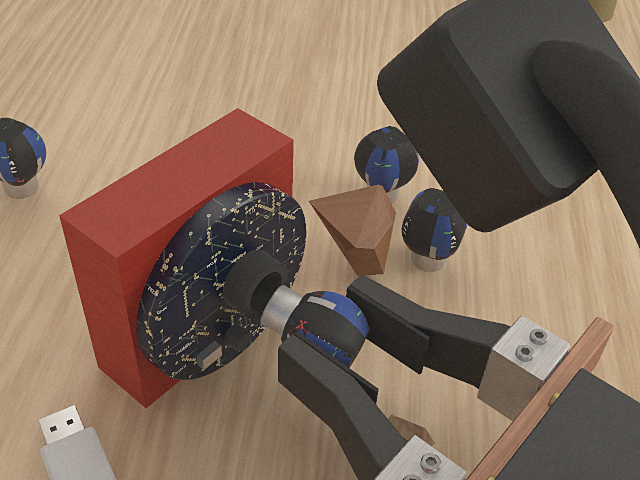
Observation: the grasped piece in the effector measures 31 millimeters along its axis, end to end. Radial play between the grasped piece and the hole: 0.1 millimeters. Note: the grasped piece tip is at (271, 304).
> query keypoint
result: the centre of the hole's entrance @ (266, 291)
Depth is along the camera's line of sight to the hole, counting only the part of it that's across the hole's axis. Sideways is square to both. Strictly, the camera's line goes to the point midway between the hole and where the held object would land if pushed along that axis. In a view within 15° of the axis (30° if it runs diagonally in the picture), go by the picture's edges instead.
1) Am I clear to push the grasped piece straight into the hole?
Not yet. Swing the grasped piece's tail end 5 degrees down in the image and 16 degrees towards the camera, pivoting on its tip. Shift the grasped piece 2.2 mm up in the image and 1.5 mm towards the camera. Then slide it straight in.
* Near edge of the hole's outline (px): (257, 285)
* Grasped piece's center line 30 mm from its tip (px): (354, 351)
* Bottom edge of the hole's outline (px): (252, 310)
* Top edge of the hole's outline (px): (279, 272)
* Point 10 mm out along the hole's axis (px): (289, 307)
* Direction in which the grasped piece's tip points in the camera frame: [-0.87, -0.47, 0.17]
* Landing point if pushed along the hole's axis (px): (263, 298)
